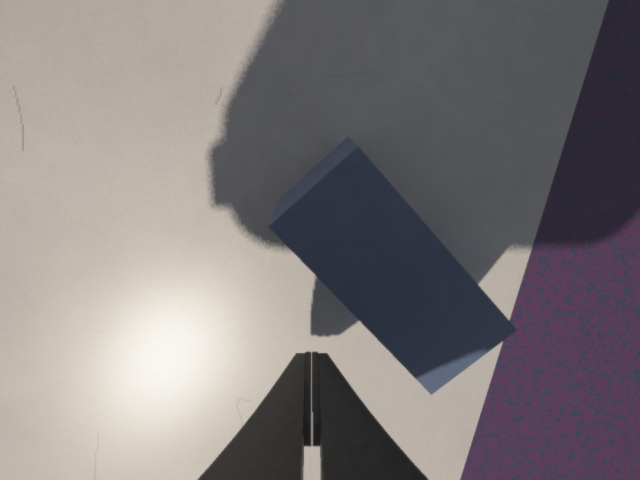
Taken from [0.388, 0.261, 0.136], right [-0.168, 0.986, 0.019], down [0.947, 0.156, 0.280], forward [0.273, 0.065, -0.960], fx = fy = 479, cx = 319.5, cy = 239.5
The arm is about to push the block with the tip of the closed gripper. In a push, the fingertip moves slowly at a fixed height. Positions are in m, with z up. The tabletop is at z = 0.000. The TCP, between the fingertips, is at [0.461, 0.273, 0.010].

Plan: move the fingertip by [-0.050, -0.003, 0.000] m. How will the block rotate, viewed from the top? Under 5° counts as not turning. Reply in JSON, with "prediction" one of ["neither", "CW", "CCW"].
{"prediction": "CW"}

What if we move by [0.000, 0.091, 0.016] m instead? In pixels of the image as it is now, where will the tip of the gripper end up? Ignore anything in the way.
[638, 437]

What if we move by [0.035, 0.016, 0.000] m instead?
[343, 465]

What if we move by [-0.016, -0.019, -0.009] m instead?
[259, 289]

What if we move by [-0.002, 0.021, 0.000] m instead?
[381, 365]

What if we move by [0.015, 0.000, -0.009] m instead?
[303, 388]
